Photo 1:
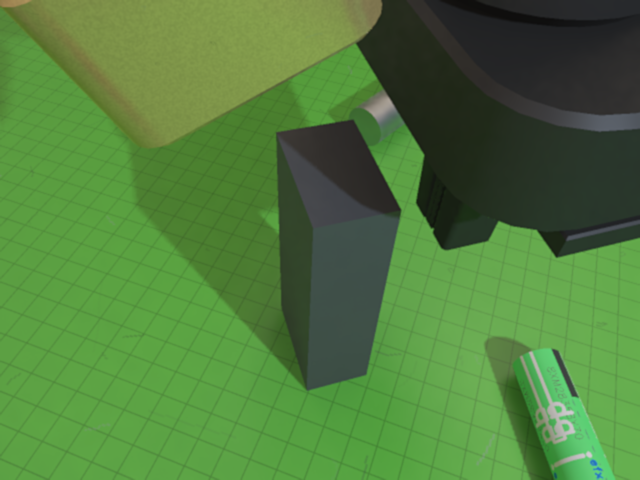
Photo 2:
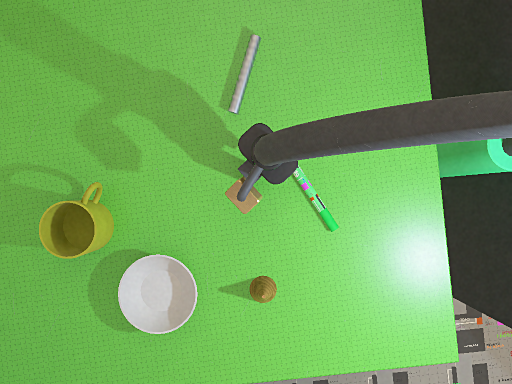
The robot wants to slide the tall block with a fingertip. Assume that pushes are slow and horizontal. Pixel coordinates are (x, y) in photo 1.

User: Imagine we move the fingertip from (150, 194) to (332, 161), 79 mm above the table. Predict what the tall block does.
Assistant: It starts to tip over.

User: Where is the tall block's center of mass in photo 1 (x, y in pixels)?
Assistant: (327, 270)
